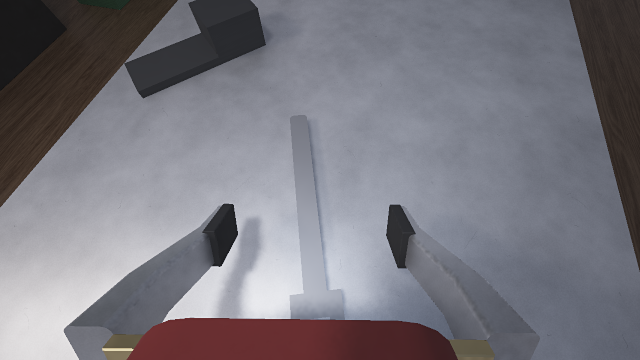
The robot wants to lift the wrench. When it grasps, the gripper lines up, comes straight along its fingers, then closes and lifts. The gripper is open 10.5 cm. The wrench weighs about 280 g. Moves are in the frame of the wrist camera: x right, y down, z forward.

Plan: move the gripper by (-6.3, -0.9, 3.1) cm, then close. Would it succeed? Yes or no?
No

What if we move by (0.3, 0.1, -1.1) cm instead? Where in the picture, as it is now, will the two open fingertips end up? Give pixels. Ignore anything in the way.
(234, 223) and (395, 224)

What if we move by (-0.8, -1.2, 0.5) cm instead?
(227, 202) and (374, 203)
